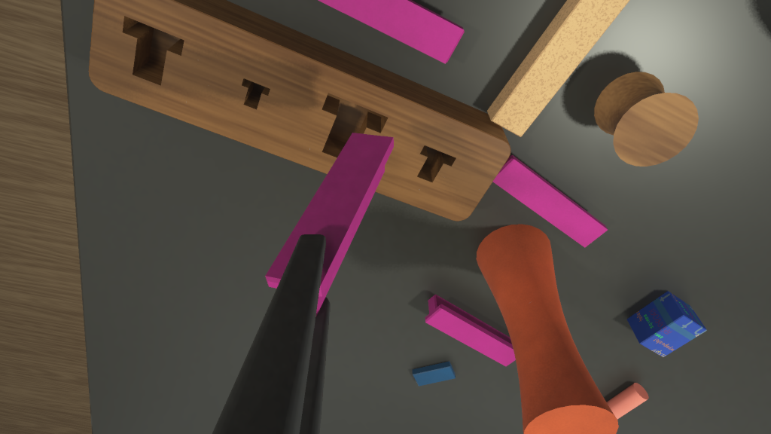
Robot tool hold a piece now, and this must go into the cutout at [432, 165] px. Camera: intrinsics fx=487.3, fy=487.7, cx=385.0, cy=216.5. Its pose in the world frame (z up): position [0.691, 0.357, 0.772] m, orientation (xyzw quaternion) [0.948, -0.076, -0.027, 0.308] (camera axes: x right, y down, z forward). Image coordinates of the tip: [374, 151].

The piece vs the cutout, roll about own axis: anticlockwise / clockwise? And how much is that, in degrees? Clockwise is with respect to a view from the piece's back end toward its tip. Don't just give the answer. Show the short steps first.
Across its tip, its midline runs from [357, 149] to [392, 153]
Matched to the cutout, that would run from [358, 142] to [391, 160]
So it's rolled about 26° anticlockwise
Answer: 26 degrees anticlockwise
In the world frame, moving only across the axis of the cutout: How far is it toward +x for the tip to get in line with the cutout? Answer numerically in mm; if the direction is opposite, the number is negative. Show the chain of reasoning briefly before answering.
Move to the right ≈ 27.1 mm, along [1.00, -0.08, 0.00]
Move further from the camera ≈ 33.2 mm, along [-0.08, -1.00, 0.00]
x: 27.1 × 1.0 + 33.2 × -0.08 = 24.4 mm
Answer: 24.4
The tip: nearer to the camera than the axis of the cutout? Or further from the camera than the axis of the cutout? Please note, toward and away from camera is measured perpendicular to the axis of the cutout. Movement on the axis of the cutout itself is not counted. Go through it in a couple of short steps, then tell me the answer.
Tip at [374, 151], cutout at [432, 165]
Gap along the axis ≈ 41.3 mm
Pushed straight in, it lands at [376, 112]
Its miss has a component of 57.6 px nearer to the camera
Scale that way ≈ 1.73 px/mm
Offset = 57.6 / 1.73 = 33.3 mm
Answer: nearer
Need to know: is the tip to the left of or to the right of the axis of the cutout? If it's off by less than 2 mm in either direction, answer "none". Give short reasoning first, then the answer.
Tip at [374, 151], cutout at [432, 165]
Gap along the axis ≈ 41.3 mm
Pushed straight in, it lands at [376, 112]
Its miss has a component of 52.2 px to the left
Scale that way ≈ 1.93 px/mm
Offset = 52.2 / 1.93 = 27.0 mm
Answer: left
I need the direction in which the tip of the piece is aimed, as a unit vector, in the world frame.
[0.28, 0.06, -0.96]
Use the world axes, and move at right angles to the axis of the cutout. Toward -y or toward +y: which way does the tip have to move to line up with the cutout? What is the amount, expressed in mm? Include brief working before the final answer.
Move to the right ≈ 27.1 mm, along [1.00, -0.08, 0.00]
Move further from the camera ≈ 33.2 mm, along [-0.08, -1.00, 0.00]
y: 27.1 × -0.08 + 33.2 × -1.0 = -35.4 mm
Answer: 35.4 mm -y
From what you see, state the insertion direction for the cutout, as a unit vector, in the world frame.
[0.00, 0.00, -1.00]
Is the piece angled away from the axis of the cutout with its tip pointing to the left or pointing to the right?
right
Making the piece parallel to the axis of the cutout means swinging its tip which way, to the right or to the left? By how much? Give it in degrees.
16 degrees left
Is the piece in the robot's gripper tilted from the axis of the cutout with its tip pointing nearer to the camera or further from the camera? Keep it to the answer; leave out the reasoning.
nearer
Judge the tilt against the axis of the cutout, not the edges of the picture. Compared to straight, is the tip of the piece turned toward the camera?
Yes
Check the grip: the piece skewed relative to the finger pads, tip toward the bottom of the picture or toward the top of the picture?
up
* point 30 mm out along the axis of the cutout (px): [436, 196]
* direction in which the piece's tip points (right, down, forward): [0.27, -0.65, 0.71]
